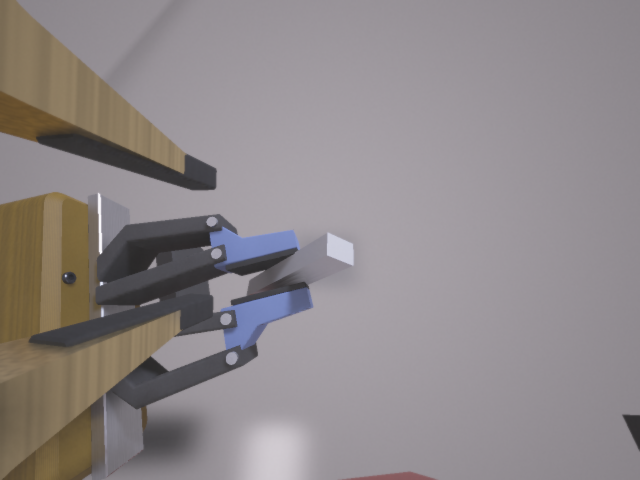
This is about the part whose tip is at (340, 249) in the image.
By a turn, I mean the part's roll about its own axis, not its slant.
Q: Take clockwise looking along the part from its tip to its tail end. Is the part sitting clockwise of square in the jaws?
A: yes
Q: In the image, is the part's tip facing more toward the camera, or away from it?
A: toward
